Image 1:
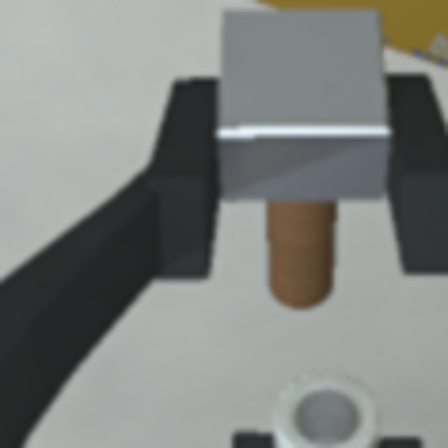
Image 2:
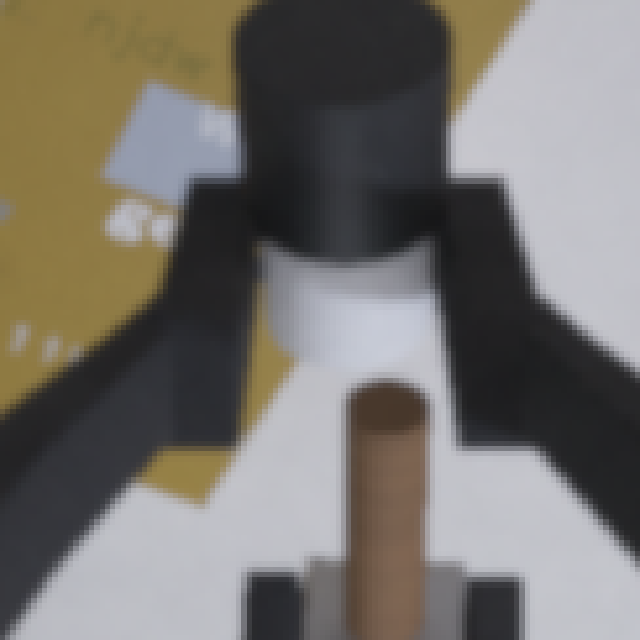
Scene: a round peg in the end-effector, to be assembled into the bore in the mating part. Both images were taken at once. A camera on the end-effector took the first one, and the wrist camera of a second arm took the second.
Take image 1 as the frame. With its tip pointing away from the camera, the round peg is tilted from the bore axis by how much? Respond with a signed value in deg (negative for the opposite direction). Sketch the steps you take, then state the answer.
Tip at (301, 281)
30 mm back along its center line: (301, 161)
If it were straight, that would be at (298, 140)
The difference has a component of 19.4 px closer to the camera
At about 5.17 px/mm, that's 19.4 / 5.17 = 3.8 mm
Its rear end leans asin(3.8 / 30) = 7° that way, so its tip points farther from the camera
Answer: 7

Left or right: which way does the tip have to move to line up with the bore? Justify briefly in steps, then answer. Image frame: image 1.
Tip at (301, 281), bore at (326, 413)
Gap along the axis ≈ 23.1 mm
Pushed straight in, it lands at (302, 371)
Its miss has a component of 23.3 px left
Scale that way ≈ 6.1 px/mm
Offset = 23.3 / 6.1 = 3.8 mm
Answer: Right

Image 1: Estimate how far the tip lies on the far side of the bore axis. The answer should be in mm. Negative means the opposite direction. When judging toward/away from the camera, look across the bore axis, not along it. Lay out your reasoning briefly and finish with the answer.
Image 1: tip at (301, 281), bore at (326, 413)
Image 2: tip at (387, 406), bore at (348, 313)
Let g be the gap along the axis, d the offset away from image 1's camera, and s the offset to the right in image 1
s ≈ -3.8 mm
In image 1 it looks 19.7 mm out along the axis: 0.56 g + 0.83 d + 0.01 s = 19.7
In image 2 it looks 10.7 mm out along the axis: 0.71 g - 0.7 d - 0.03 s = 10.7
Solving: g = 23.0 mm, d = 8.2 mm
Answer: 8.2

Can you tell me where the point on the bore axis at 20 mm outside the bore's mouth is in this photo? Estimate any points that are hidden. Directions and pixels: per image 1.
(326, 336)

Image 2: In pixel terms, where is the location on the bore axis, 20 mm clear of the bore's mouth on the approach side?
(351, 442)

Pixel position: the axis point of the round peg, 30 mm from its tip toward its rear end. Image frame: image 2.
(384, 590)

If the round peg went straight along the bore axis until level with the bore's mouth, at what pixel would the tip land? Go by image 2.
(387, 259)
